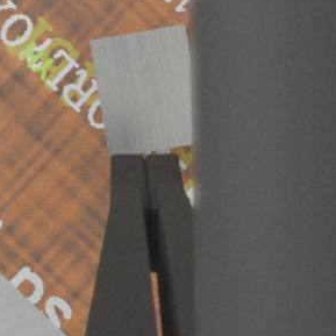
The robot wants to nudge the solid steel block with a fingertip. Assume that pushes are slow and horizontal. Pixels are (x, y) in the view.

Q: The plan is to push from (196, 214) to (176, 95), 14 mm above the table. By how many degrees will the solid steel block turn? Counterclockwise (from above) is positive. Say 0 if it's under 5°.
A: 17
